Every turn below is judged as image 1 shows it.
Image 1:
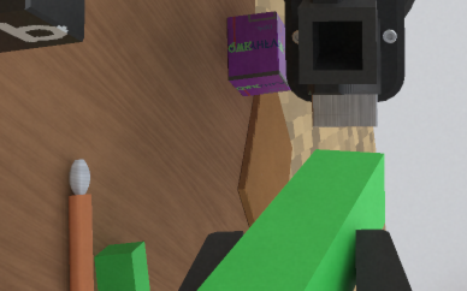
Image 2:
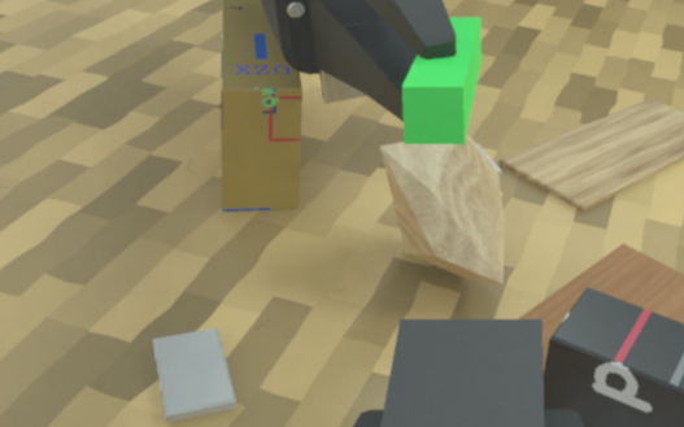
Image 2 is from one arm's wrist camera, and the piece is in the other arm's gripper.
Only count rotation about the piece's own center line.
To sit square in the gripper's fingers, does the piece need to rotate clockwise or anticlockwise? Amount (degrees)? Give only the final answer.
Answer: 0.0 degrees
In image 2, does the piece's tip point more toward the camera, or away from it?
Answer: Toward
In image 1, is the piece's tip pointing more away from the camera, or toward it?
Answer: Away
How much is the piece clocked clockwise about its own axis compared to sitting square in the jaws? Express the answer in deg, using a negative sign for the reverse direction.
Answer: 0.0
